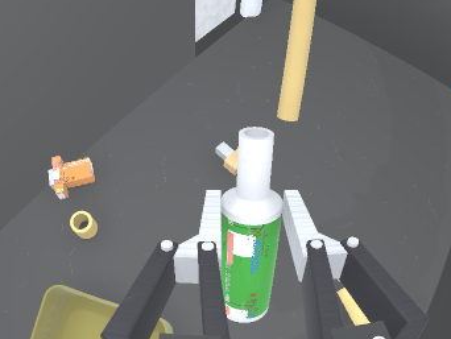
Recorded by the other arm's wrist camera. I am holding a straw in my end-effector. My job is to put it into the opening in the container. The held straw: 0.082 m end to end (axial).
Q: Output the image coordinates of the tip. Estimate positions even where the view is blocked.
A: (287, 117)

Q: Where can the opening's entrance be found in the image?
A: (256, 133)

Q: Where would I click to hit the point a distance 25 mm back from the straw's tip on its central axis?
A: (296, 63)

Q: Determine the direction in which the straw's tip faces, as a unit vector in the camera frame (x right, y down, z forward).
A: [-0.11, 0.96, 0.26]

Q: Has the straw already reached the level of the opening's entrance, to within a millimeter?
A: No

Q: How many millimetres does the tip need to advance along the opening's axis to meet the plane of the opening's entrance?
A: 6.9 mm

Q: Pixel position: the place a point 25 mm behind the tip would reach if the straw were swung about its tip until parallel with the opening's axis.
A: (291, 62)

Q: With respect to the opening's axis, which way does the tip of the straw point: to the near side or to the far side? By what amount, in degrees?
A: 1 deg to the near side

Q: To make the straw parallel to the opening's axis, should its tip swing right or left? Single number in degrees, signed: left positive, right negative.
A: -5

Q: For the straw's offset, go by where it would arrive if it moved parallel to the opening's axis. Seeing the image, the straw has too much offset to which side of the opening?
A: The right

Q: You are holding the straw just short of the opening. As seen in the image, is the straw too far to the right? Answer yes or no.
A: Yes

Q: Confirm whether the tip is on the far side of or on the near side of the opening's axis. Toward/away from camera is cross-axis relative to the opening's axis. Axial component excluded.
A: Far side

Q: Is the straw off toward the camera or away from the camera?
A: away from the camera
